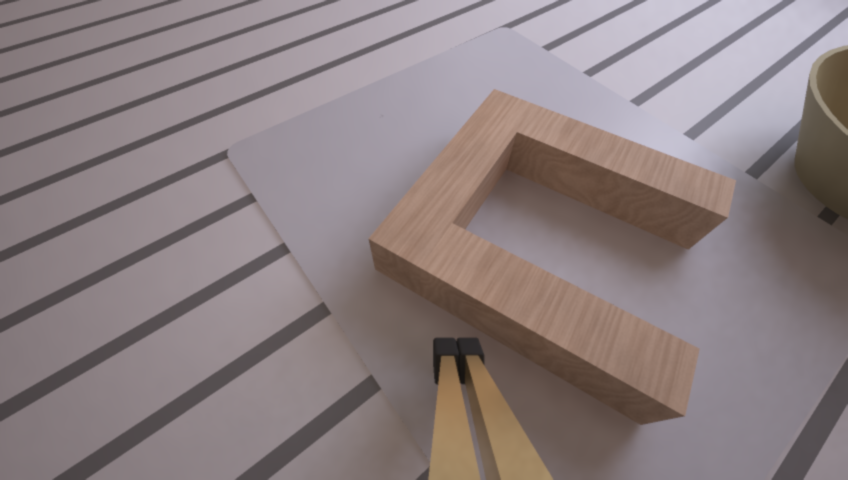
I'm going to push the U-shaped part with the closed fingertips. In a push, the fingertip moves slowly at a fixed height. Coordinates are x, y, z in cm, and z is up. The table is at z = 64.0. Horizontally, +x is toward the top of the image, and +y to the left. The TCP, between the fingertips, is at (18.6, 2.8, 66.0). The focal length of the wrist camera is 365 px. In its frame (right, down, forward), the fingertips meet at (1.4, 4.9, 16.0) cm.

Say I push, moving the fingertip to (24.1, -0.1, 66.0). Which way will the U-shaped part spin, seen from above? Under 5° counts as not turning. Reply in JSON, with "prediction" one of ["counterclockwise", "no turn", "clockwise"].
{"prediction": "no turn"}

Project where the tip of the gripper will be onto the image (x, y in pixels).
(505, 244)
